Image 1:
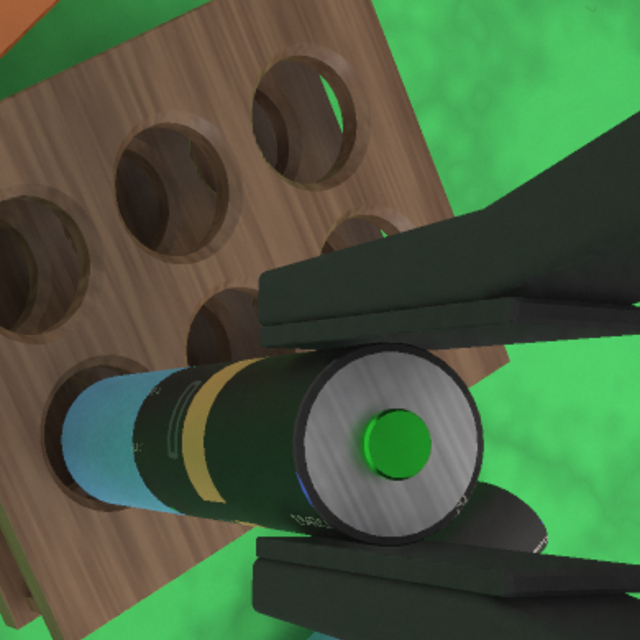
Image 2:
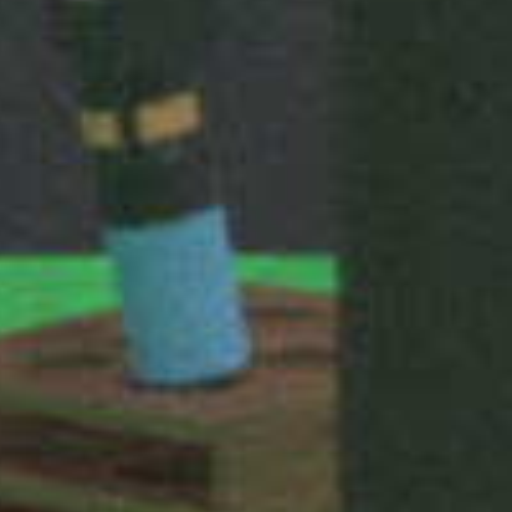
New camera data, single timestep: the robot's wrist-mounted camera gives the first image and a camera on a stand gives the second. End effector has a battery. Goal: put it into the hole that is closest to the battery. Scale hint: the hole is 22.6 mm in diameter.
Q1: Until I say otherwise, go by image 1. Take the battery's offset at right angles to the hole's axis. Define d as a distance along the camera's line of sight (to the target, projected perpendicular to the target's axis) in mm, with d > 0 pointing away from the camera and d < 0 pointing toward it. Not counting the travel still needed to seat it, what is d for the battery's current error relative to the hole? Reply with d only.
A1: 1
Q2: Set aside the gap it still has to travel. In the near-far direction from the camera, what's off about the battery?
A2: It's too far from the camera.
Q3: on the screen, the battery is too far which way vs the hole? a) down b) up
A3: a
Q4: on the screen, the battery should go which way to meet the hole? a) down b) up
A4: b
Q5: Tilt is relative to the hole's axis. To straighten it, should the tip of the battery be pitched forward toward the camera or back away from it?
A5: The tip should be pitched forward toward the camera.
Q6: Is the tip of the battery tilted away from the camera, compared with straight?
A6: Yes
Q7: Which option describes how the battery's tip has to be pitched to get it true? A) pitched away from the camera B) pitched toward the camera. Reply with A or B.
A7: B
